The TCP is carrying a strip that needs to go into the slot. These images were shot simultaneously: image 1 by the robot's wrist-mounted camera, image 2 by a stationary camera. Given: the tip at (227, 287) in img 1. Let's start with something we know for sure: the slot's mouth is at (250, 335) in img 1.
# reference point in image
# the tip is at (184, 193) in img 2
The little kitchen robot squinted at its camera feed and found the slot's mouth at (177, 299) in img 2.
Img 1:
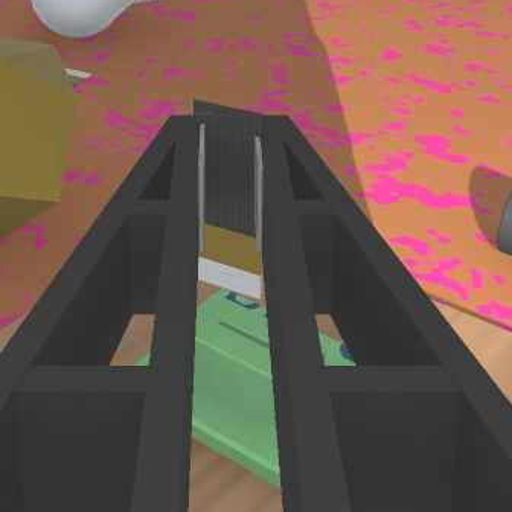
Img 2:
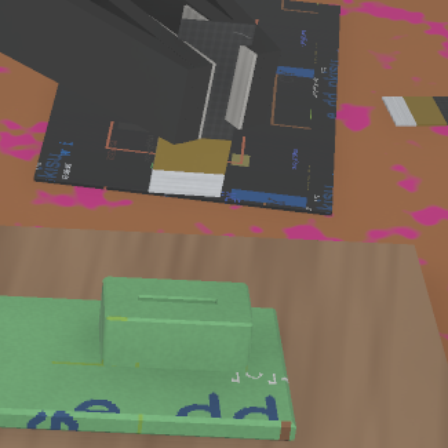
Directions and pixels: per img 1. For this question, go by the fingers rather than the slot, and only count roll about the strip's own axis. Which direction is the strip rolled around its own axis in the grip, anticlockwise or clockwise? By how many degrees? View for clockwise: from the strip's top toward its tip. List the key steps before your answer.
Across its tip, its midline runs from (195, 277) to (260, 298)
Square in the fingers, that would run from (190, 287) to (264, 287)
So it's rolled about 29° clockwise
=> 29° clockwise

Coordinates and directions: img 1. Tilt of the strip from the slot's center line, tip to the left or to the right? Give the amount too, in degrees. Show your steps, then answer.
Tip at (227, 287)
20 mm back along its center line: (227, 167)
If it were straight, that would be at (235, 170)
The difference has a component of 8.7 px to the left
At about 6.94 px/mm, that's 8.7 / 6.94 = 1.3 mm
Its top leans asin(1.3 / 20) = 4° that way, so its tip points to the right
=> 4° right

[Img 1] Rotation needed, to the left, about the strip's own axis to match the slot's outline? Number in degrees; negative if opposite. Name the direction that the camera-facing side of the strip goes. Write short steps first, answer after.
Across its tip, its midline runs from (195, 277) to (260, 298)
Matched to the slot, that would run from (197, 276) to (258, 300)
So it's rolled about 4° to the right
=> 4

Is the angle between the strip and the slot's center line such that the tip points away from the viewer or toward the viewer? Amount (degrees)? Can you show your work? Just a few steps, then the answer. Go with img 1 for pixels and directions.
Tip at (227, 287)
20 mm back along its center line: (227, 167)
If it were straight, that would be at (235, 170)
The difference has a component of 2.3 px away from the viewer
At about 3.38 px/mm, that's 2.3 / 3.38 = 0.7 mm
Its top leans asin(0.7 / 20) = 2° that way, so its tip points toward the viewer
=> 2° toward

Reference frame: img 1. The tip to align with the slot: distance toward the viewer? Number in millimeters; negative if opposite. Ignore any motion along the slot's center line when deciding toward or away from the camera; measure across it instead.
-7.1

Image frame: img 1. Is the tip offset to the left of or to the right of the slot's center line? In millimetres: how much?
4.2 mm left

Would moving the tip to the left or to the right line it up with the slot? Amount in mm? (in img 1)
4.2 mm right
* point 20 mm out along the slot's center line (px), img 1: (259, 230)
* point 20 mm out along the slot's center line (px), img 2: (190, 187)
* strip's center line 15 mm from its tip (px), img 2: (201, 108)
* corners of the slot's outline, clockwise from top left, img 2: (139, 295), (215, 299), (216, 303), (139, 299)
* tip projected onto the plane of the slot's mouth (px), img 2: (175, 270)
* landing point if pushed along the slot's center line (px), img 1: (221, 363)
